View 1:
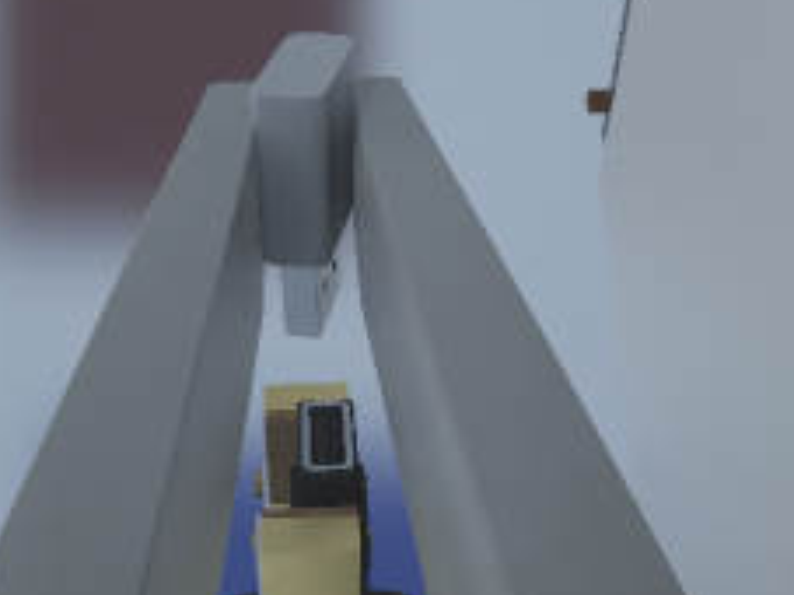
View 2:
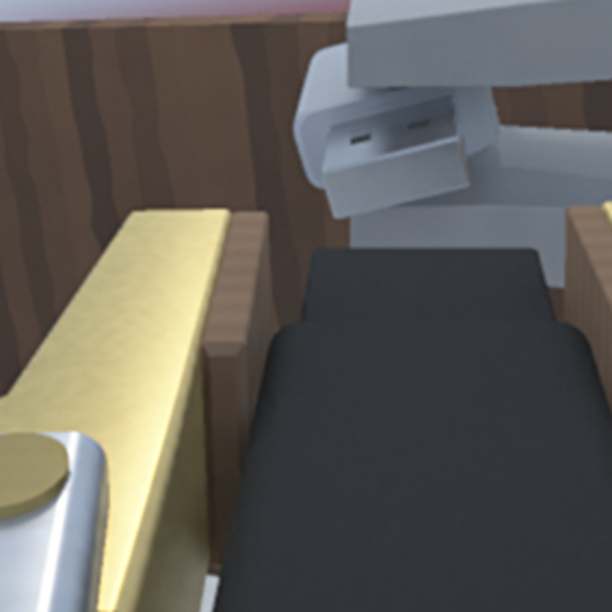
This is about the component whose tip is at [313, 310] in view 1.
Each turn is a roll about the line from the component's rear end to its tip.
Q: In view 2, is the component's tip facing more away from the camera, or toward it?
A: Toward

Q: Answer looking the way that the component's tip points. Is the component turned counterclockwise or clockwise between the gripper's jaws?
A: Clockwise
